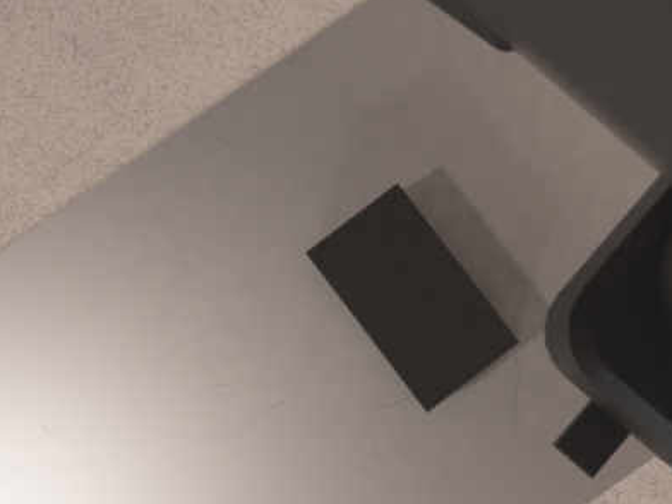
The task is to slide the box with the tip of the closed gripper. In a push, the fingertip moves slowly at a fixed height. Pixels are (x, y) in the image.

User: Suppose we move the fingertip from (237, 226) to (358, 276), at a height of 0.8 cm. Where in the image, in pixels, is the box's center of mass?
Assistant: (412, 298)

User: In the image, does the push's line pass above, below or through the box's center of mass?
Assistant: Through it

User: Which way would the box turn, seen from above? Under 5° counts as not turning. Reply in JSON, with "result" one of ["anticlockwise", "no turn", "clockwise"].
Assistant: {"result": "no turn"}
